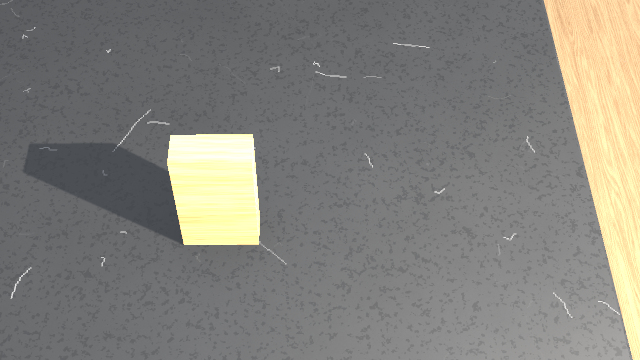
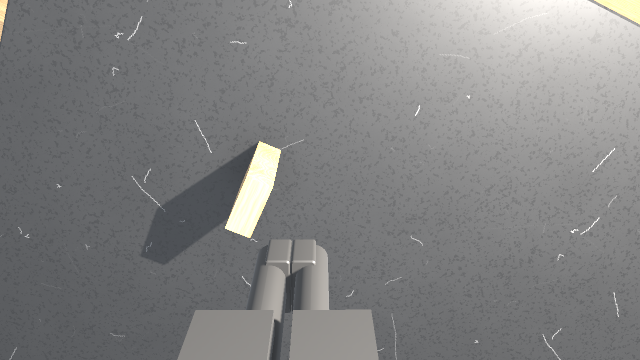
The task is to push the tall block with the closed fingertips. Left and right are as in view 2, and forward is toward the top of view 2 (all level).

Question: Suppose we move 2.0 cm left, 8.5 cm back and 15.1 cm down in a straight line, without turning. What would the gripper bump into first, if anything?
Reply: Nothing
